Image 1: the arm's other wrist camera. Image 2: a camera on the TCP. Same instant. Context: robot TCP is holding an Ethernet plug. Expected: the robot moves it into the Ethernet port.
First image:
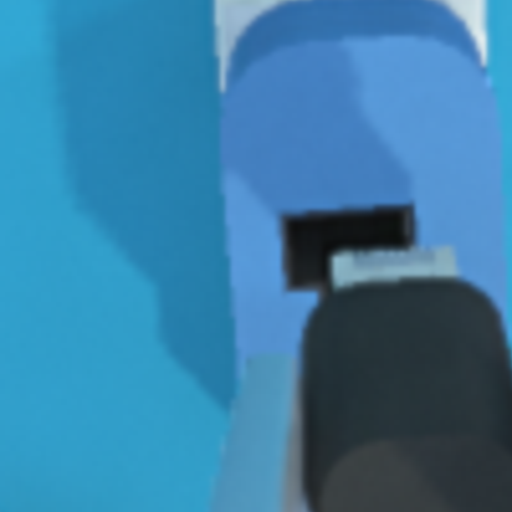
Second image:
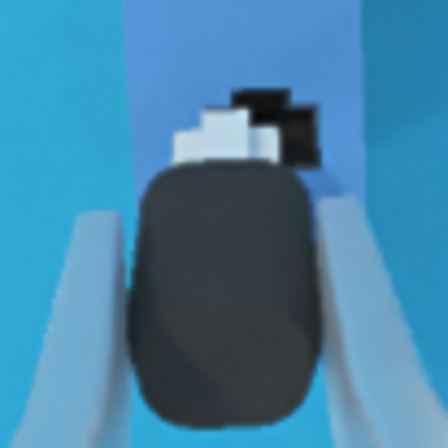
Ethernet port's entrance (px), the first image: (349, 248)
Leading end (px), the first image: (394, 281)
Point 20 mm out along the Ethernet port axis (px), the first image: (356, 336)
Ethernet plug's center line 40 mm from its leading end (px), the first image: (423, 496)
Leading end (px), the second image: (227, 154)
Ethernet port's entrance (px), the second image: (262, 139)
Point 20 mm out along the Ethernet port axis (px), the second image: (265, 222)
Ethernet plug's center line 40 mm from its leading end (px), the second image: (224, 355)
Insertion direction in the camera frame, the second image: [0.00, -0.30, 0.95]
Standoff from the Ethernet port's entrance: 6.1 mm
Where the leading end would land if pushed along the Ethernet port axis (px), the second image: (227, 131)
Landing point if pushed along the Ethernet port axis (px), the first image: (390, 256)

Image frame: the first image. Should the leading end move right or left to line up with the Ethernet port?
Left

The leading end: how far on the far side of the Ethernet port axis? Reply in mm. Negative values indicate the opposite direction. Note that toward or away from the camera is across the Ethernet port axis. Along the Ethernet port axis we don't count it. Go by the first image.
1.4
